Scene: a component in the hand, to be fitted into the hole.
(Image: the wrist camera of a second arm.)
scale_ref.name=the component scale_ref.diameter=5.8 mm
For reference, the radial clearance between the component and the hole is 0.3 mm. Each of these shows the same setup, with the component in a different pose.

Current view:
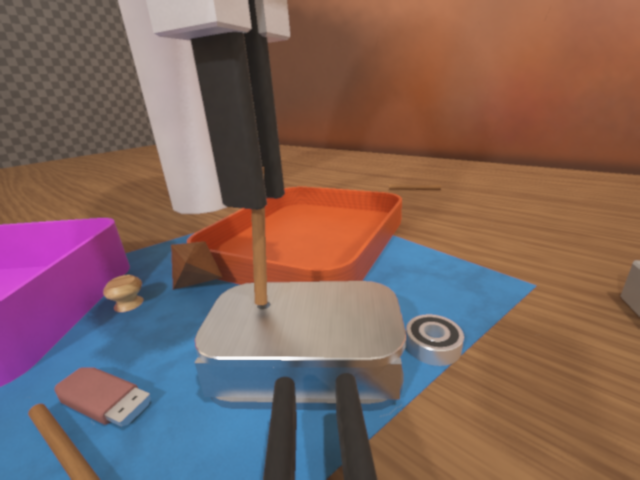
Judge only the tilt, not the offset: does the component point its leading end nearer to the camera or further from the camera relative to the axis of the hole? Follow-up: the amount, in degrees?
nearer, 9.4 degrees
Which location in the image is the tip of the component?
x=261, y=302
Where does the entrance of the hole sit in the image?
x=263, y=305

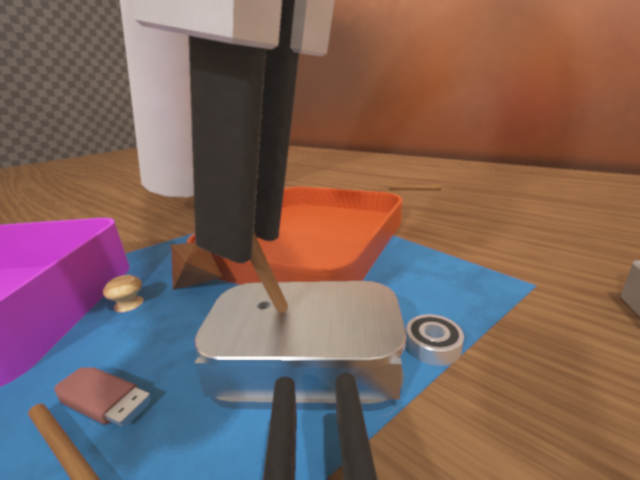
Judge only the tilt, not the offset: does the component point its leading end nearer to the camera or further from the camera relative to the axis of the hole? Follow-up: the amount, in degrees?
further, 21.3 degrees
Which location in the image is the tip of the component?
x=282, y=307
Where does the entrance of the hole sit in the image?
x=263, y=305

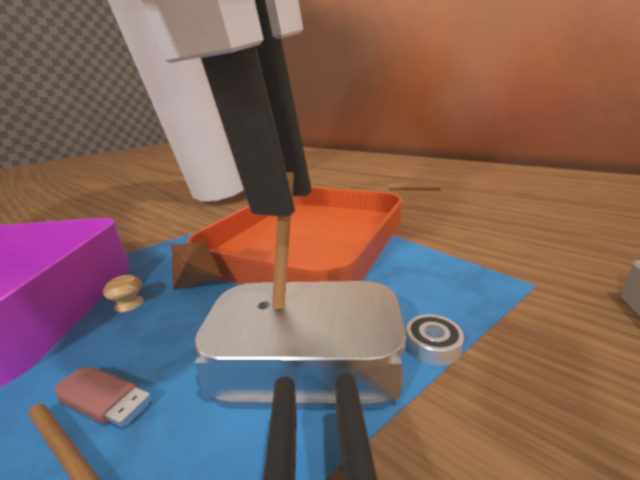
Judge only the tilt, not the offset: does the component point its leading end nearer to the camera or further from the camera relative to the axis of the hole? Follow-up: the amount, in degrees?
nearer, 10.9 degrees
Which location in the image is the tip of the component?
x=278, y=306
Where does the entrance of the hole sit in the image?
x=263, y=305

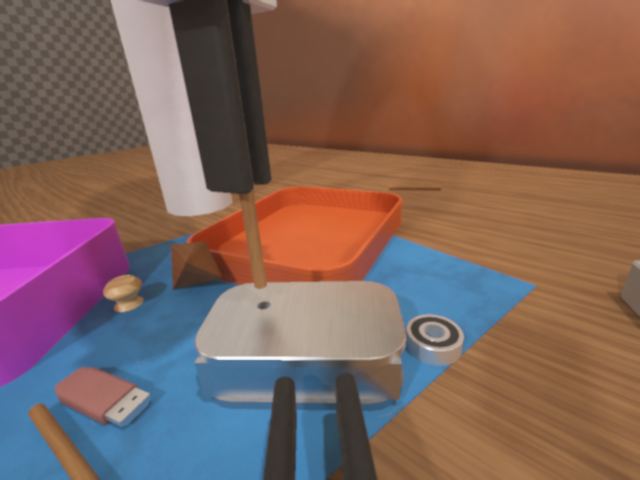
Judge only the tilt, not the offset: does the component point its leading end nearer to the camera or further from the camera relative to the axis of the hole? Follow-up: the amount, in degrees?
0.0 degrees
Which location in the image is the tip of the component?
x=260, y=285
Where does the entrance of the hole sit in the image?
x=263, y=305

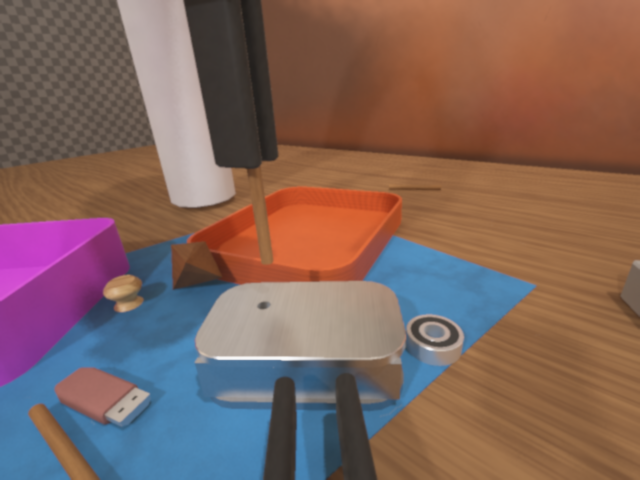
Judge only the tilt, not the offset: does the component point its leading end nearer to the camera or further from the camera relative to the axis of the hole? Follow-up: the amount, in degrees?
further, 1.2 degrees
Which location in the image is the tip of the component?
x=267, y=261
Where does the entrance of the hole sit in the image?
x=263, y=305
